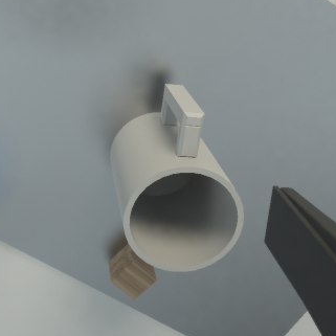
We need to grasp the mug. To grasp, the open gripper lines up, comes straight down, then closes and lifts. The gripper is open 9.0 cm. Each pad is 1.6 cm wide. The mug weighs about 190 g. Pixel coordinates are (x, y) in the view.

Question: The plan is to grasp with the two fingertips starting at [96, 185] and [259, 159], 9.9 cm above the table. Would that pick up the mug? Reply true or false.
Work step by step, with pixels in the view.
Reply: Way in: clear.
Between the pads: nothing. They close 0.8 cm short of it.
Answer: false
